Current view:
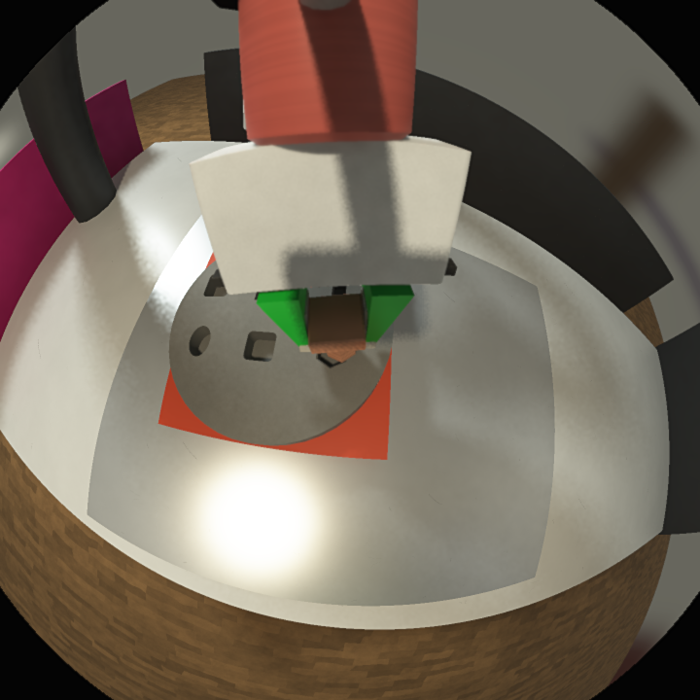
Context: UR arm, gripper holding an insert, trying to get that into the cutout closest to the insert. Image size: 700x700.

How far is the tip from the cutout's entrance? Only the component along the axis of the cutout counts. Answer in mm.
4 mm
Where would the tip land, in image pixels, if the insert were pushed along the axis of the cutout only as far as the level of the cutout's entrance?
(341, 350)
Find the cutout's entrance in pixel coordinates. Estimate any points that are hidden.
(331, 351)
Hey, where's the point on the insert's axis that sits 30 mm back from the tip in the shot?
(337, 326)
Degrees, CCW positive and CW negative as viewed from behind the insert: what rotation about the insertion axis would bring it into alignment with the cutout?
-8°
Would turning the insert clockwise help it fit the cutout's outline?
Yes.
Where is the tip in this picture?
(341, 348)
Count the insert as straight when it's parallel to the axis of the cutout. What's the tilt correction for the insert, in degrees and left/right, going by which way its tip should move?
4° left
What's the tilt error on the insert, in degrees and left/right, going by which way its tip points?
4° right
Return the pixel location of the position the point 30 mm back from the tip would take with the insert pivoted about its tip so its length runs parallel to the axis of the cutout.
(340, 326)
